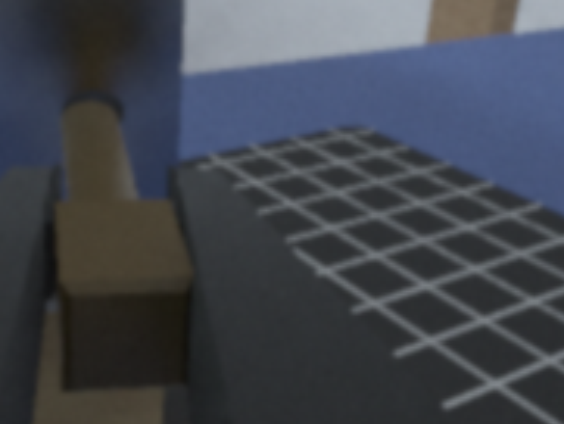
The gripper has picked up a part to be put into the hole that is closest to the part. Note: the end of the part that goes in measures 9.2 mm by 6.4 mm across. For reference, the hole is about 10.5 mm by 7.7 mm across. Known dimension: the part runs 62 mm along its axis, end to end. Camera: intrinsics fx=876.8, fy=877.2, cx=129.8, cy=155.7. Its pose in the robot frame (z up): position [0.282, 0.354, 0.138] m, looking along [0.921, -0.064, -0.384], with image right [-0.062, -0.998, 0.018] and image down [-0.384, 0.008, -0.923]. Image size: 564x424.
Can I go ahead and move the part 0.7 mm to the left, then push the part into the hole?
Not yet. That move goes the wrong way. Tilt the part's rear end 4° to the left, pivoting on its leading end. Shift the part 0.7 mm to the right. Then push it straight in.
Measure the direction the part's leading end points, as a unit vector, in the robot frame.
[1.00, 0.04, 0.00]
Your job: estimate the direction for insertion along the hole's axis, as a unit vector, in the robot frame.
[1.00, -0.02, 0.00]
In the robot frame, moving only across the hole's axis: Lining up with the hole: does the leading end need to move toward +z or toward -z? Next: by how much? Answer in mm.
0.1 mm +z
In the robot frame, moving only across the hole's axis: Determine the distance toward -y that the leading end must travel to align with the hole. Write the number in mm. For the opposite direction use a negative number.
+0.7
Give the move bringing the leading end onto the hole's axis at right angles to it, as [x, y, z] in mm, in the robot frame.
[0.0, -0.7, 0.1]
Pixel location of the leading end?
[88, 120]
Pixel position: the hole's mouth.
[93, 112]
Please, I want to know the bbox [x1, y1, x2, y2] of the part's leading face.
[60, 101, 116, 138]
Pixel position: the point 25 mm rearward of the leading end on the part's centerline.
[100, 183]
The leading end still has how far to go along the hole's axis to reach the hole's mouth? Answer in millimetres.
3.3 mm
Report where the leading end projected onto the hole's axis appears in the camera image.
[93, 119]
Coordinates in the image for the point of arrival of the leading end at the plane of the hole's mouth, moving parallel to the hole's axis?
[89, 113]
